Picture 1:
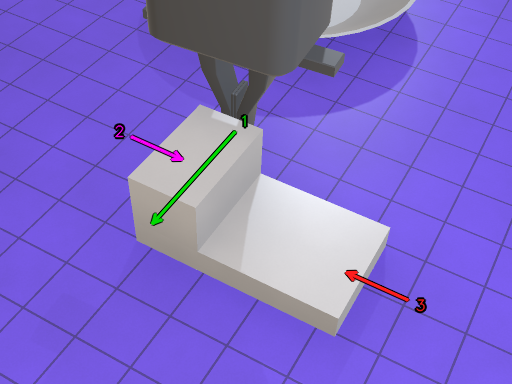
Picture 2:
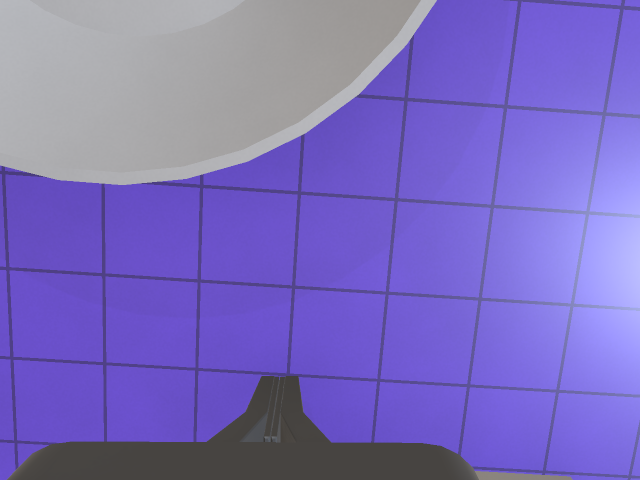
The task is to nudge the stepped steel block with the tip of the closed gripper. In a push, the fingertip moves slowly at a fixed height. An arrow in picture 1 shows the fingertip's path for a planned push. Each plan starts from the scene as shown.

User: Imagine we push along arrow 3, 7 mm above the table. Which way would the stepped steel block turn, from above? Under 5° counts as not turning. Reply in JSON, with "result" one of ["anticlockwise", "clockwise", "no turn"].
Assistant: {"result": "no turn"}

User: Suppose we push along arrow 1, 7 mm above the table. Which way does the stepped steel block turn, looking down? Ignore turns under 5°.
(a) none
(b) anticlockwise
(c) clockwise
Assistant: b

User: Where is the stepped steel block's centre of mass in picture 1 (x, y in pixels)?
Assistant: (236, 209)
